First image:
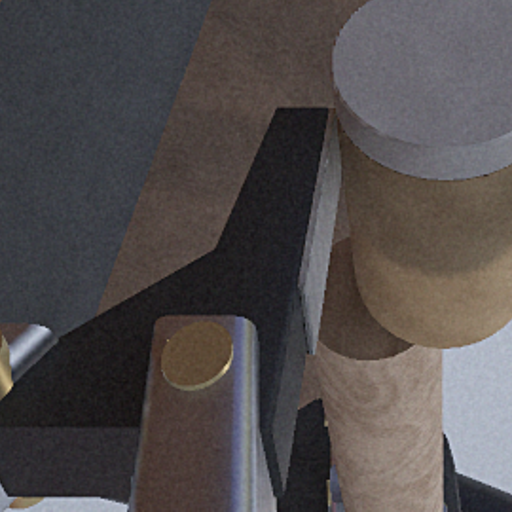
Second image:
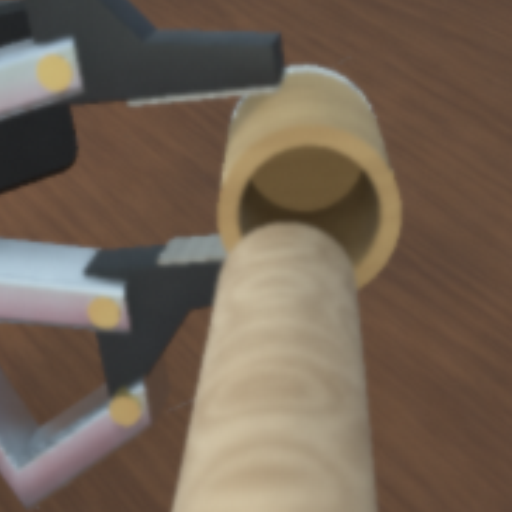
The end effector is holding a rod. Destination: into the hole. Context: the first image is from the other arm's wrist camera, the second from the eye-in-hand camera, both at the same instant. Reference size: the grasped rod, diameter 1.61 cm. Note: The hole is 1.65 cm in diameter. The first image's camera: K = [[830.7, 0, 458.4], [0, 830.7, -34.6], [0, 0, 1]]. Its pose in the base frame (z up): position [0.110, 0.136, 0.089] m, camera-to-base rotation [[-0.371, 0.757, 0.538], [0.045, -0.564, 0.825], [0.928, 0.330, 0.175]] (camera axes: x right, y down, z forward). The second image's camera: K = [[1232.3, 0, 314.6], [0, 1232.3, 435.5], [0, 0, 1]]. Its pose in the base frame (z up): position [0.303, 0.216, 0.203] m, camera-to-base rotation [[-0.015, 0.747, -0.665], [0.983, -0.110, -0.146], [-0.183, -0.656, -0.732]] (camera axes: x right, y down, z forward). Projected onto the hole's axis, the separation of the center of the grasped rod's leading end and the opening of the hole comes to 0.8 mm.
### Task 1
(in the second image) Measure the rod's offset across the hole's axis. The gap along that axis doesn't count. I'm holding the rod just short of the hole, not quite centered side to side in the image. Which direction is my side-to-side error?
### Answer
Leftward.
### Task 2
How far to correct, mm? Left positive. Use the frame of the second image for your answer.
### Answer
-3 mm
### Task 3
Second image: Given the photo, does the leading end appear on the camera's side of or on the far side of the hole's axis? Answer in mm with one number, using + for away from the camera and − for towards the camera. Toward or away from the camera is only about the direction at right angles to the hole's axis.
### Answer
+8
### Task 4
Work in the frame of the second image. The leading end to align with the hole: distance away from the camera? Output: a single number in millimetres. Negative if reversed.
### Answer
-8
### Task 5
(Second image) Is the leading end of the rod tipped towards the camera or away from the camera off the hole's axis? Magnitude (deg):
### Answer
0°
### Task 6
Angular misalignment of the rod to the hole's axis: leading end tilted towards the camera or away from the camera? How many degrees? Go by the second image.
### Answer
0°
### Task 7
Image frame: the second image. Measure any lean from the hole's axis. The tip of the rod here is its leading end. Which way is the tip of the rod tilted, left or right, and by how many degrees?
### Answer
Right, 2 degrees
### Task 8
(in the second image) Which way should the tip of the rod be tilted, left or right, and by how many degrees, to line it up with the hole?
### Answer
Left, 2 degrees
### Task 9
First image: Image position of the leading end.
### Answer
(373, 291)
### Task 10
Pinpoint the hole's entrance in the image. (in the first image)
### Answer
(444, 260)
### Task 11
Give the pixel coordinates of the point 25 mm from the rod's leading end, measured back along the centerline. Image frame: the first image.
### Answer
(382, 389)
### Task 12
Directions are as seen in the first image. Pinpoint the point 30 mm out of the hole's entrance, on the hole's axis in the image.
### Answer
(442, 371)
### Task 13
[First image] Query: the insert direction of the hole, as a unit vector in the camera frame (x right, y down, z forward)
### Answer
[0.02, -0.76, -0.65]
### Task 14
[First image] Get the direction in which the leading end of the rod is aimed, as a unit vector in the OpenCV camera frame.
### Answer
[0.01, -0.78, -0.63]
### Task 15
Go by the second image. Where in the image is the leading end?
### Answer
(287, 289)
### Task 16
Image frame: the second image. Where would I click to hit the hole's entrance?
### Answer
(309, 217)
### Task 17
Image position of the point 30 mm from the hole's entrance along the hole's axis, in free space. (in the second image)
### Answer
(317, 312)
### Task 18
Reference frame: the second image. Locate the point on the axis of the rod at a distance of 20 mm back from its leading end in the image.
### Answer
(284, 357)
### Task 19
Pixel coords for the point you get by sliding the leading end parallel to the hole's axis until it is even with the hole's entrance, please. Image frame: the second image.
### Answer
(287, 287)
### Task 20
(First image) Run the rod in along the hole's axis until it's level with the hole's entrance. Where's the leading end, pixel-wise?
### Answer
(373, 288)
